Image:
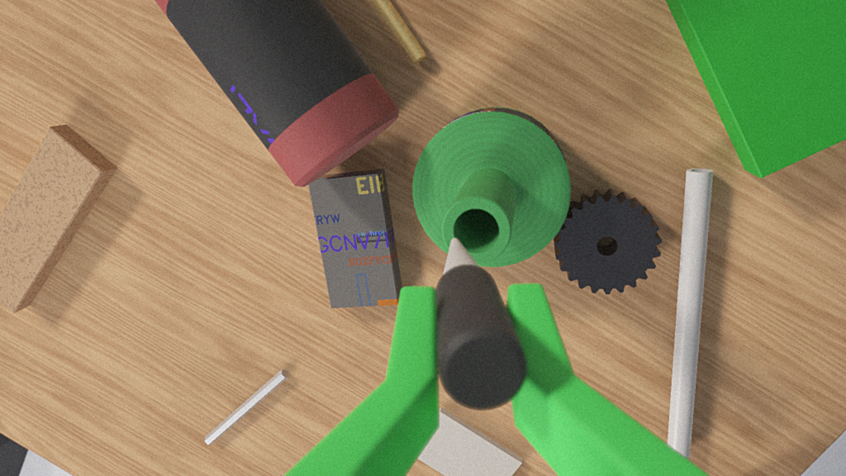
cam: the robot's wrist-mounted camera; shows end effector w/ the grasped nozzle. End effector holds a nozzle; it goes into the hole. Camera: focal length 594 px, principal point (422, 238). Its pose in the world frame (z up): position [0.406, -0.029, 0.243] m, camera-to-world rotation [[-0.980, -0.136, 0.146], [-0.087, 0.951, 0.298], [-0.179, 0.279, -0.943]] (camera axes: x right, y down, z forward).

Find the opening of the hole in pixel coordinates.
(476, 231)
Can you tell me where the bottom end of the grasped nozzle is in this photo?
(454, 241)
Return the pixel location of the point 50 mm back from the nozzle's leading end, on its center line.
(467, 297)
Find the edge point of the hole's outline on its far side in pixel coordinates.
(467, 251)
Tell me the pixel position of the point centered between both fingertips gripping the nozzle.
(470, 315)
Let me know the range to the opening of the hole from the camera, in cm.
17.0 cm
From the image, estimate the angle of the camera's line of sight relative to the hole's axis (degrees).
16.5°
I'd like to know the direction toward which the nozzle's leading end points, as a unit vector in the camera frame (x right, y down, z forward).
[0.01, -0.20, 0.98]
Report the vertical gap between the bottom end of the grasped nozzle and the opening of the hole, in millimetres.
10.4 mm
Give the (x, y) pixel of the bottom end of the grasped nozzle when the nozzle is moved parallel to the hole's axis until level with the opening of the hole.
(459, 231)
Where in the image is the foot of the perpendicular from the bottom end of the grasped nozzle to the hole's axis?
(472, 241)
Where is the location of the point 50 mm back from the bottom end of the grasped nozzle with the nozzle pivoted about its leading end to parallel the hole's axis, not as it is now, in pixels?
(421, 316)
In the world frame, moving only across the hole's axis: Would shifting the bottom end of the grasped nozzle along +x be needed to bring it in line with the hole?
No
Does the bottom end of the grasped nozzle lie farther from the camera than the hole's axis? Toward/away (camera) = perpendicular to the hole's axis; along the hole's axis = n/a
Yes
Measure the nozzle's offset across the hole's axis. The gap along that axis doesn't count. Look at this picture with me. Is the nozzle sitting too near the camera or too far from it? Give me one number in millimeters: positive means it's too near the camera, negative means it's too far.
-1.9 mm
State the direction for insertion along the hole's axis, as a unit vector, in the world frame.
[0.00, 0.00, -1.00]
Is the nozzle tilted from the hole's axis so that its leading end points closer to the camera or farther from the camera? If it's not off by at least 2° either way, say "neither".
Farther
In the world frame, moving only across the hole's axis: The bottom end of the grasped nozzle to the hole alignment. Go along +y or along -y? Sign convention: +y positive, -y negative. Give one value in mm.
-0.8
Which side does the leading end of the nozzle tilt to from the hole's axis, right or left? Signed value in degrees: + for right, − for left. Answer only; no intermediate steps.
-7.7
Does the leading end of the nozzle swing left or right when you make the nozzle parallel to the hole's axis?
Right
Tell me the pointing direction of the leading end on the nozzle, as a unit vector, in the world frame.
[0.16, 0.10, -0.98]
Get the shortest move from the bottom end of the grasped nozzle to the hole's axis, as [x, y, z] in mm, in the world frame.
[-4.7, -0.8, 0.0]
